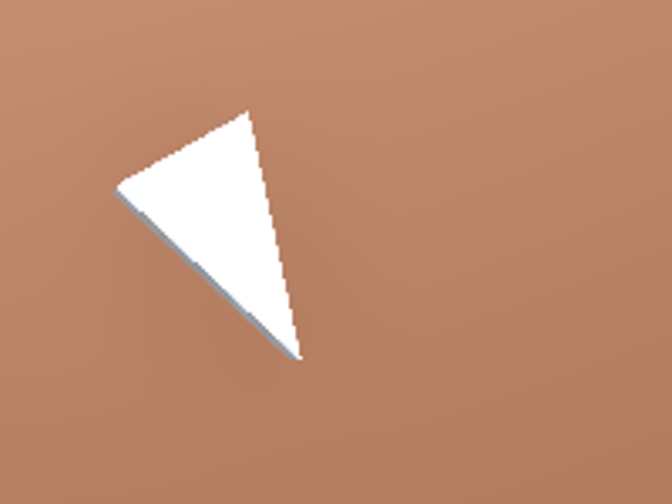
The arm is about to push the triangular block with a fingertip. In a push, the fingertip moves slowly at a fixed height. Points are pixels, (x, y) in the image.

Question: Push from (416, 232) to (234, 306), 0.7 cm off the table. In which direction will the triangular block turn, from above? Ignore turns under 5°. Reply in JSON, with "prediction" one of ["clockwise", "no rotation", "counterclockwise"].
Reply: {"prediction": "clockwise"}
